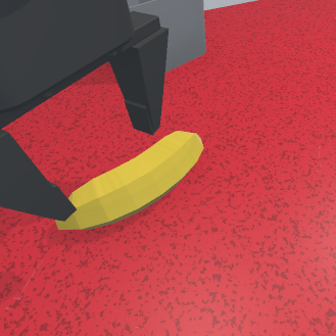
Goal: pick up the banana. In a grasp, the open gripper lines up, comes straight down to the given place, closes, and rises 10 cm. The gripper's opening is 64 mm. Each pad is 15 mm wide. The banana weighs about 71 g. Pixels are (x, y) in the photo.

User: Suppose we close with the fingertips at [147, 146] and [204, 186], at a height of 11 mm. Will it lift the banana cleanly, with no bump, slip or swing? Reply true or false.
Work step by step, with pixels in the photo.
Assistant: Way in: clear.
The fingers overlap it by 19 mm from their tips.
Width at the pads: 36 mm
Once gripped, the pads press on it about 5° from head-on.
Weight: about 71 g
Center of mass: [144, 177], 25 mm horizontally from the middle of where it's gripped
The pads can hold that.
Answer: true
